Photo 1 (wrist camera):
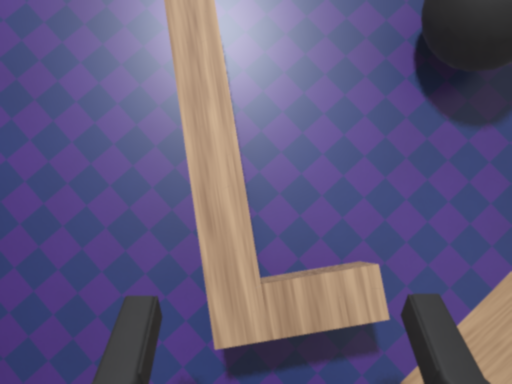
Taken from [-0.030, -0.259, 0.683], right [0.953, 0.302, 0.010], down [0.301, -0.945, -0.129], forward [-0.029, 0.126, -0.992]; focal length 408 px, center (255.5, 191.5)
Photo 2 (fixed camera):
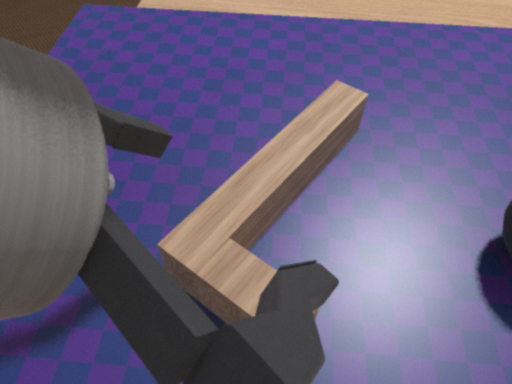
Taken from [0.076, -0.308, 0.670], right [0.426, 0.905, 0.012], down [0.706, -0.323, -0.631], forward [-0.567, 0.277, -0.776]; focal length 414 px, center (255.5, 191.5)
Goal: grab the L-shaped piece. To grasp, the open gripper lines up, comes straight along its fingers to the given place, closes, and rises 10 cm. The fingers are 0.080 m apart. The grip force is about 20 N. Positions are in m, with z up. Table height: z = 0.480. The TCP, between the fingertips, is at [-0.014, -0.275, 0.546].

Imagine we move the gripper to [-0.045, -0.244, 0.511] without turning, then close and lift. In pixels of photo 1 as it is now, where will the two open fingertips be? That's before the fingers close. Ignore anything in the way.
[135, 198] and [323, 198]

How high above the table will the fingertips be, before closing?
0.031 m

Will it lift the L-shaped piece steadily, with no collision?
Yes.

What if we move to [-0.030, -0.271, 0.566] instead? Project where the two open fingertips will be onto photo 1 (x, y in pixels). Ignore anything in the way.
[95, 286] and [380, 284]

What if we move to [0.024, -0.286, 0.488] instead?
[258, 336] and [431, 334]

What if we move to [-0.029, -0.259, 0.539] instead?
[140, 245] and [369, 244]

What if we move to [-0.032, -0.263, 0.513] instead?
[147, 253] and [341, 252]

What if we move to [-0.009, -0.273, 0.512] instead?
[193, 293] and [388, 291]

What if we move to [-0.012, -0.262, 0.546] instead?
[179, 268] and [420, 266]

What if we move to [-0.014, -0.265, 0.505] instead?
[188, 270] and [374, 268]

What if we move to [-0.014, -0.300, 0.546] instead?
[134, 382] and [383, 380]
